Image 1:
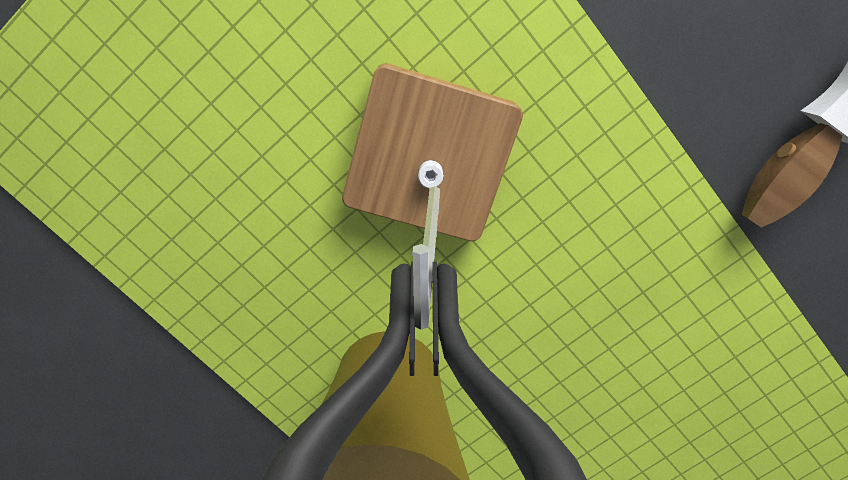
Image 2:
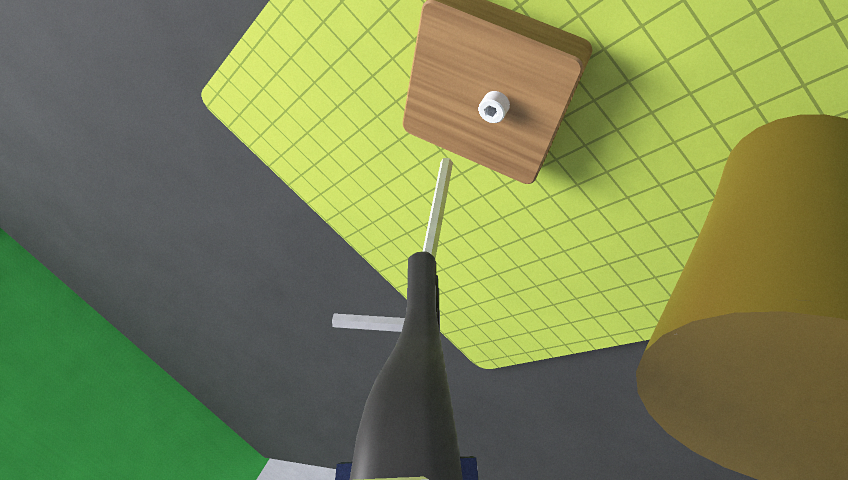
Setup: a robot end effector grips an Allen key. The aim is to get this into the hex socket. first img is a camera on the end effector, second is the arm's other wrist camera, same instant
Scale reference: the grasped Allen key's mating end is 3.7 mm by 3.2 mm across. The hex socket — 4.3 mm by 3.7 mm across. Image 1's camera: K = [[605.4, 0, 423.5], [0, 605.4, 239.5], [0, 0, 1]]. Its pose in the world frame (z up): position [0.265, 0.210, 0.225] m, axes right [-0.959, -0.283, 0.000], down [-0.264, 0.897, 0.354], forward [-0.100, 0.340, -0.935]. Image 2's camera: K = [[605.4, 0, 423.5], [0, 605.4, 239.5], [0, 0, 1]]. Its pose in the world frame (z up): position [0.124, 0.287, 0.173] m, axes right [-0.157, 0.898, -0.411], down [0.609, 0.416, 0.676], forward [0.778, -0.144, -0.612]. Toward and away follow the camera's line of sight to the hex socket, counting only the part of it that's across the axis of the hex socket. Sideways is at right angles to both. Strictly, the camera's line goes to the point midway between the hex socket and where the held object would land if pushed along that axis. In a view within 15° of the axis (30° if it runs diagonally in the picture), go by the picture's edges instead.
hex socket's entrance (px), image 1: (430, 176)
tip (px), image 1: (434, 190)
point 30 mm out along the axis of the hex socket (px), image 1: (431, 201)
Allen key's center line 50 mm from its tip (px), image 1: (423, 299)
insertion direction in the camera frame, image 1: [0.00, -0.35, 0.94]
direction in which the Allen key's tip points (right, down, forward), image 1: [0.07, -0.58, 0.81]
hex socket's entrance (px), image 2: (491, 112)
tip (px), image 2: (447, 161)
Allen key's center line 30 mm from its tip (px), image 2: (432, 239)
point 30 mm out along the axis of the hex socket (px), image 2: (455, 168)
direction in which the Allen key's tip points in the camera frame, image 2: [0.15, -0.76, 0.63]
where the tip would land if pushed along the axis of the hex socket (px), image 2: (481, 108)
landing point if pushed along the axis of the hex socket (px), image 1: (433, 167)

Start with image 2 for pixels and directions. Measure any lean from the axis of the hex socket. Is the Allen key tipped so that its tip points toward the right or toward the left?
Its tip points toward the left.

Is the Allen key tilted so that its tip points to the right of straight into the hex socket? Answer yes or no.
no

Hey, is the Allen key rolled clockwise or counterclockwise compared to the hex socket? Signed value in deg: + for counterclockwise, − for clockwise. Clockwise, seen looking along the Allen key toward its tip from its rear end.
+16

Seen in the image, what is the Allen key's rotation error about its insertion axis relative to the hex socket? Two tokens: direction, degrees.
anticlockwise 16

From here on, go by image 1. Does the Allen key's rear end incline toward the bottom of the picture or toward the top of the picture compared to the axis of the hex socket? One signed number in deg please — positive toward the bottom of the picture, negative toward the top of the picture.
+15

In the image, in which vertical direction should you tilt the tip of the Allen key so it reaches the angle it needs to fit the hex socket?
Down
